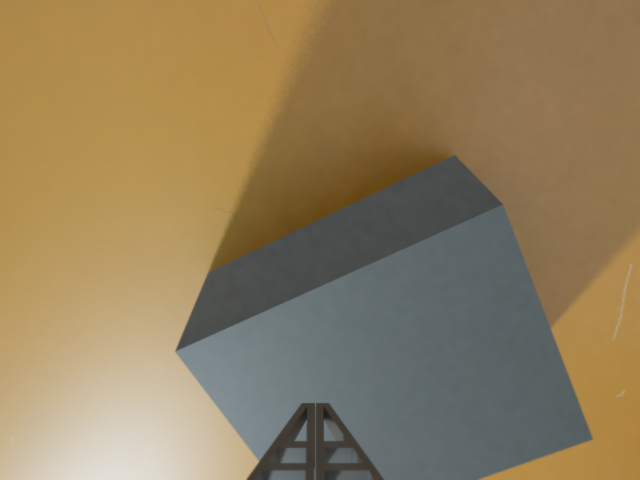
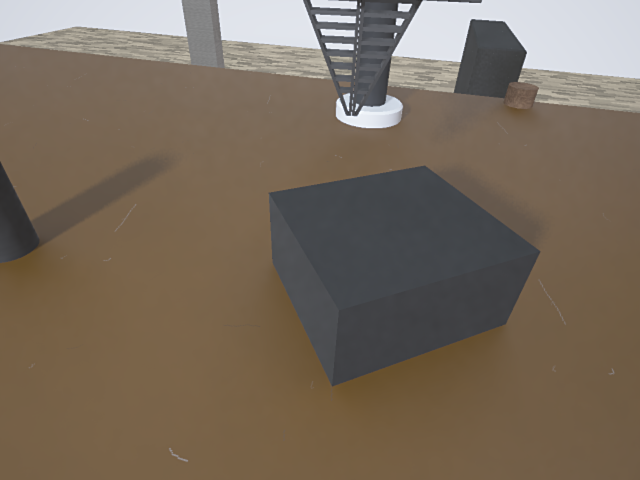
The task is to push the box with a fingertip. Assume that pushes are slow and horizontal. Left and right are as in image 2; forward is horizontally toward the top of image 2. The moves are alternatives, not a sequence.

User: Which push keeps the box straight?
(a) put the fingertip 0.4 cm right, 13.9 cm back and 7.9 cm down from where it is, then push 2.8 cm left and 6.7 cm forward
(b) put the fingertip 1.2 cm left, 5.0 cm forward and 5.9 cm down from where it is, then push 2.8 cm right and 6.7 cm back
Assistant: (b)

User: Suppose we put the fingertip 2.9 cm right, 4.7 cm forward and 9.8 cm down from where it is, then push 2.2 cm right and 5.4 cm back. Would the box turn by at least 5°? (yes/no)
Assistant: yes

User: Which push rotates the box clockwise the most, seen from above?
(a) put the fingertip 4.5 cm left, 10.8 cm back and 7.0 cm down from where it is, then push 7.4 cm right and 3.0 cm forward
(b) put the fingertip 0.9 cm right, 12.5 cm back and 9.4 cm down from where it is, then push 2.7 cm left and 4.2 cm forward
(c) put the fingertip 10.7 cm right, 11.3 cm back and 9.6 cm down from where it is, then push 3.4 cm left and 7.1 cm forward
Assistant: (b)

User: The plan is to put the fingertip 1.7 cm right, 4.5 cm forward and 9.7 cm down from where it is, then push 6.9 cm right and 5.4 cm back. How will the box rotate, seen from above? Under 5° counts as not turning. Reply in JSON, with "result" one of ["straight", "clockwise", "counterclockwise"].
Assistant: {"result": "clockwise"}

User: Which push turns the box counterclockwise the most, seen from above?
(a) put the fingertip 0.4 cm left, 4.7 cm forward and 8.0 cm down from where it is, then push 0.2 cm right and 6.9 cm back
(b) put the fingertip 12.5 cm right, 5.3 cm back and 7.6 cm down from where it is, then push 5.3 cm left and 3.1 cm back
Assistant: (a)

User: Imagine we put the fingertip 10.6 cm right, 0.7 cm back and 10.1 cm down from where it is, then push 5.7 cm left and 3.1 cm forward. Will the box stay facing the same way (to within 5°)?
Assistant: No.

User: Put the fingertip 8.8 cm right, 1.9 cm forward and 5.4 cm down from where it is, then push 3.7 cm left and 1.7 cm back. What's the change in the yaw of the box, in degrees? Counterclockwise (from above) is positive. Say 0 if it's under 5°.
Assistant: 10

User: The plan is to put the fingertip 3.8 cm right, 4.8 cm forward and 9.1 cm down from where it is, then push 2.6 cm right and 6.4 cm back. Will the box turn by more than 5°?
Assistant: Yes.

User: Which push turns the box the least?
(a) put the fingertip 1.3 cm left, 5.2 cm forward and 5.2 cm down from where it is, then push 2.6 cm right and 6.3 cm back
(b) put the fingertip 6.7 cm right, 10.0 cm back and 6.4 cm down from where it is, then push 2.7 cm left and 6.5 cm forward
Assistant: (a)

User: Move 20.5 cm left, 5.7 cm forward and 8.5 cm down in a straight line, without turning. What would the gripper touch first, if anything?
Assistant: Nothing

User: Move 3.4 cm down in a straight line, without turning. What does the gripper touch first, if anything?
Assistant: Nothing

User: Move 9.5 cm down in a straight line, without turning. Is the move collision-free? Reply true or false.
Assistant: false
